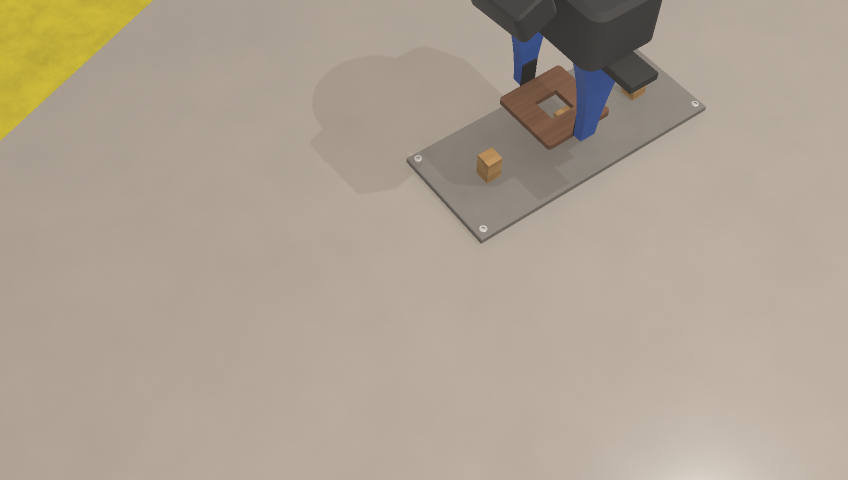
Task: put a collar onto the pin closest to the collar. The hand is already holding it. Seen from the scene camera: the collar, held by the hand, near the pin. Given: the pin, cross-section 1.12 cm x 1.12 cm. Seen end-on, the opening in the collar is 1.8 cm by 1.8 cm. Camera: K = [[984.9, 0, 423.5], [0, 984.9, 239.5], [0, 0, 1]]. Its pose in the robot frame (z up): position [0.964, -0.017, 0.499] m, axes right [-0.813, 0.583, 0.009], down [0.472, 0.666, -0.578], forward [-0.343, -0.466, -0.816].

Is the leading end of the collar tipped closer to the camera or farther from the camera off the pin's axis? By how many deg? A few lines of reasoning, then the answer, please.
If it were straight, the collar would be seen about 44° from end-on
It's seen about 43° from end-on
Its back end leans 44 - 43 = 1° closer to the camera, so its leading end points farther from the camera
=> farther, 1°
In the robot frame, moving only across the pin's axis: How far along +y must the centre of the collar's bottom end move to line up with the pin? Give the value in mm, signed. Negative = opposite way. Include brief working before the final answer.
Move right ≈ 8.4 mm, along [-0.67, 0.74, 0.00]
Move farther from the camera ≈ 1.3 mm, along [-0.74, -0.67, 0.00]
y: 8.4 × 0.74 + 1.3 × -0.67 = 5.3 mm
=> +5.3
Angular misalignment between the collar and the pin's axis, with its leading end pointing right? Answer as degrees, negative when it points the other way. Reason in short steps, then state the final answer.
Leading end at (553, 108)
10 mm back along its center line: (555, 98)
If it were straight, that would be at (555, 98)
The difference has a component of 0.3 px left
At about 1.57 px/mm, that's 0.3 / 1.57 = 0.2 mm
Its back end leans asin(0.2 / 10) = 1° that way, so its leading end points right
=> +1
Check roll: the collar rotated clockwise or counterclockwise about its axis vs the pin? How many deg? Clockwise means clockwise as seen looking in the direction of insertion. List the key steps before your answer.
Across its leading end, its midline runs from (528, 85) to (579, 132)
Matched to the pin, that would run from (528, 85) to (579, 132)
So it's rolled about 0°
=> 0°
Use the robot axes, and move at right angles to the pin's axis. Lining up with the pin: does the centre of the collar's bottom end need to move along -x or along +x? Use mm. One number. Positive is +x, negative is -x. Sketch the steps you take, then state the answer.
Move right ≈ 8.4 mm, along [-0.67, 0.74, 0.00]
Move farther from the camera ≈ 1.3 mm, along [-0.74, -0.67, 0.00]
x: 8.4 × -0.67 + 1.3 × -0.74 = -6.6 mm
=> -6.6
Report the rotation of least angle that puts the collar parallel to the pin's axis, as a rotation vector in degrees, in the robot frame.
[0, -2, 0]
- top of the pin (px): (566, 114)
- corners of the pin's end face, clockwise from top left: (553, 112), (567, 105), (578, 115), (565, 123)
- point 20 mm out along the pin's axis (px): (570, 92)
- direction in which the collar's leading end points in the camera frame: [0.02, 0.57, 0.82]
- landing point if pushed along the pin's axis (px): (553, 113)
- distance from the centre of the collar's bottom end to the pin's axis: 8.5 mm
